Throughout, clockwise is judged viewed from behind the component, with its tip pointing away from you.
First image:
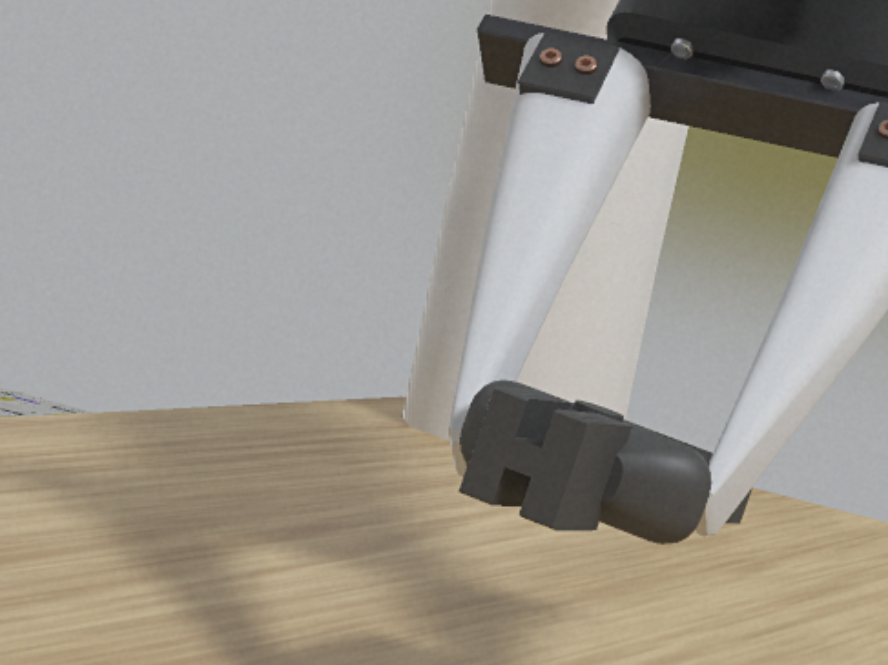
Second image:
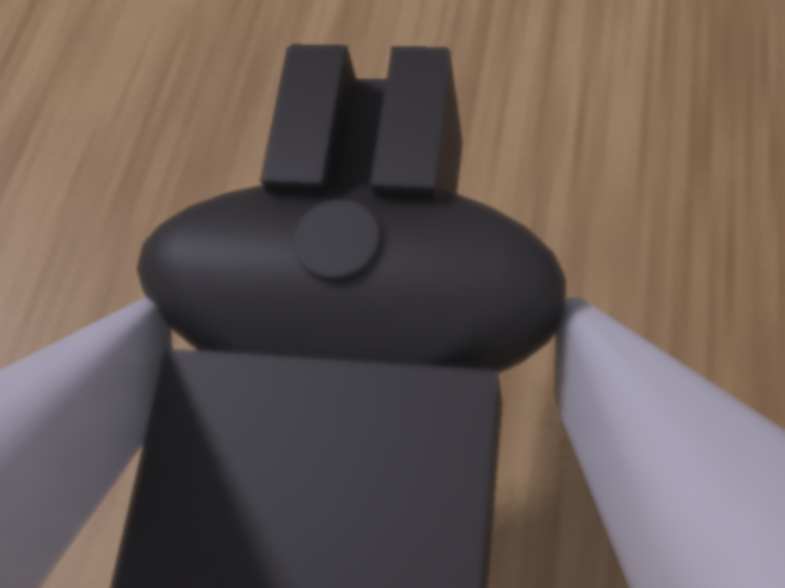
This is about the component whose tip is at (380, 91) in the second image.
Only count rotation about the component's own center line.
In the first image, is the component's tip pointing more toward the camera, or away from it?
Toward
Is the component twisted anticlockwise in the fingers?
Yes
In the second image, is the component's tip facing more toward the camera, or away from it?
Away
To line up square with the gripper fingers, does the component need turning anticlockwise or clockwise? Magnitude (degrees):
Clockwise, 6 degrees
